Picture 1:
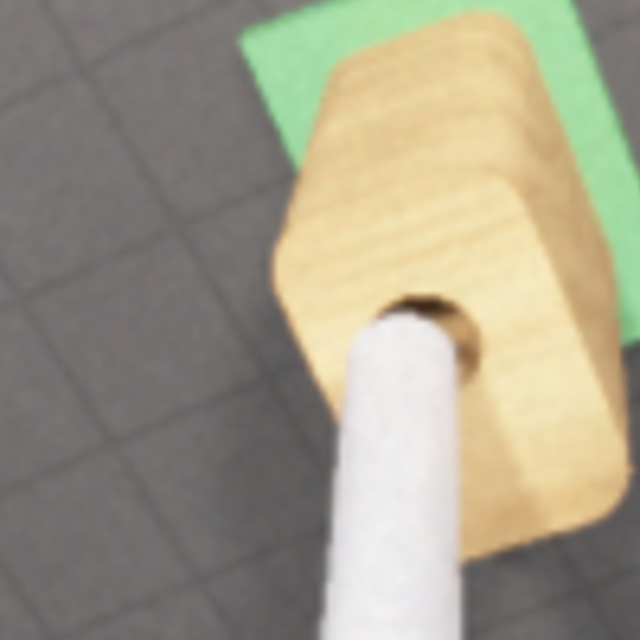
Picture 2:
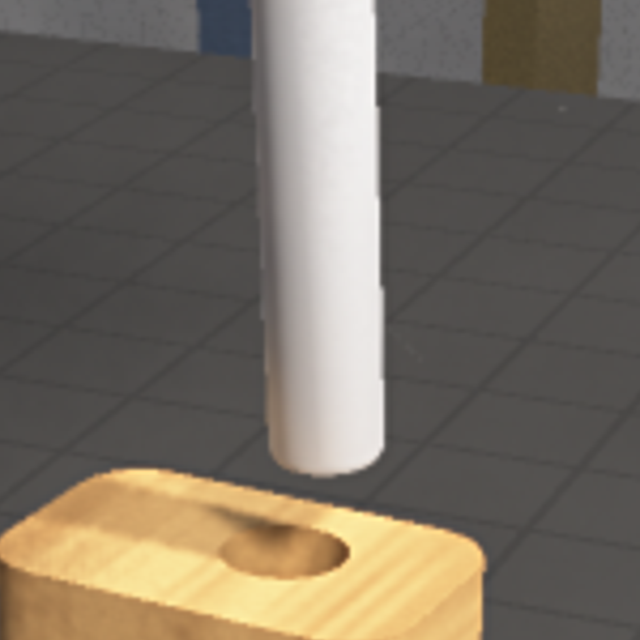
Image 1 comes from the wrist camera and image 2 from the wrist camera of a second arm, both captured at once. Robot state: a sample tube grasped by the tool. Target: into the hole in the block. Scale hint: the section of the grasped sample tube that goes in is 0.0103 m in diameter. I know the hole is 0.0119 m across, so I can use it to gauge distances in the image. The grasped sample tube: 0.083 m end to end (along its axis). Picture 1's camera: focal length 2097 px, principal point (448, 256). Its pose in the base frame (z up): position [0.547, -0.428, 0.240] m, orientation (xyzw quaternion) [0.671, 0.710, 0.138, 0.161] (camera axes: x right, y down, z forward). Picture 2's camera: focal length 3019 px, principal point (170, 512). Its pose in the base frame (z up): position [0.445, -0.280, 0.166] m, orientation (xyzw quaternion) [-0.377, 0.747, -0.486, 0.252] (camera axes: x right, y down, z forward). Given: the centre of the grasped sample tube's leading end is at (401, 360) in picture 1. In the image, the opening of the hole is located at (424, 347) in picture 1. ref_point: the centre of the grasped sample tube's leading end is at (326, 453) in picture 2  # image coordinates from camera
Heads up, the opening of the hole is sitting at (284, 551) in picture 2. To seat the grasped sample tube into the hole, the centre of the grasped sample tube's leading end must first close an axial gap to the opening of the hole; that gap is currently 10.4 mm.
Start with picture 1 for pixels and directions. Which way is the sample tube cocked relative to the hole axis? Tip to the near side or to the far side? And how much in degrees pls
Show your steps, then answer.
Tip at (401, 360)
30 mm back along its center line: (395, 531)
If it were straight, that would be at (377, 529)
The difference has a component of 0.2 px to the far side
At about 10.48 px/mm, that's 0.2 / 10.48 = 0.0 mm
Its back end leans asin(0.0 / 30) = 0° that way
Answer: 0°
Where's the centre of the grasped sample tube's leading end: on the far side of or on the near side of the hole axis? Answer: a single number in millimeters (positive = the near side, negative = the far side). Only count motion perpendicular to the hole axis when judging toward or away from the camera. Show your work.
Picture 1: tip at (401, 360), hole at (424, 347)
Picture 2: tip at (326, 453), hole at (284, 551)
Let g be the gap along the axis, d the offset away from picture 1's camera, and s the offset to the right in picture 1
s ≈ -2.0 mm
In picture 1 it looks 1.5 mm out along the axis: 0.45 g + 0.89 d + 0.01 s = 1.5
In picture 2 it looks 8.7 mm out along the axis: 0.91 g + 0.34 d - 0.23 s = 8.7
Solving: g = 10.4 mm, d = -3.5 mm
Answer: 3.5
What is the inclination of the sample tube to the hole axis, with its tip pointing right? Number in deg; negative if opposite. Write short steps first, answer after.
Tip at (401, 360)
30 mm back along its center line: (395, 531)
If it were straight, that would be at (377, 529)
The difference has a component of 17.8 px right
At about 12.27 px/mm, that's 17.8 / 12.27 = 1.5 mm
Its back end leans asin(1.5 / 30) = 3° that way, so its tip points left
Answer: -3
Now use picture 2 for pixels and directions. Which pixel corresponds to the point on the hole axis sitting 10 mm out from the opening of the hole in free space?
(285, 450)
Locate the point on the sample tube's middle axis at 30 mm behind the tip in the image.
(316, 129)
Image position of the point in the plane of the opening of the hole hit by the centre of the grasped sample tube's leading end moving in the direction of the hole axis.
(325, 560)
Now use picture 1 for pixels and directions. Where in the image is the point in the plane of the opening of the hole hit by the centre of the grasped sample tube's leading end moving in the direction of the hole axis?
(408, 312)
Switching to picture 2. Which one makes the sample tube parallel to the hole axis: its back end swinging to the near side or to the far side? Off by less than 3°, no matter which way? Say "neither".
neither
